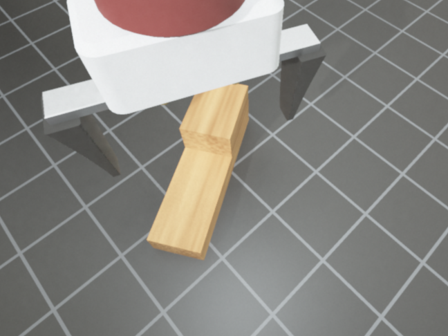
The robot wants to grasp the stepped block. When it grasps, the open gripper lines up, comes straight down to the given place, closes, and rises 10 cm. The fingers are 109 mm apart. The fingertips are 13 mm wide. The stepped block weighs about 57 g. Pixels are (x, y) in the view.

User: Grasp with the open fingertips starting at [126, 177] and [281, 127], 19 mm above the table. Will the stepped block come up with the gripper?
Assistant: No
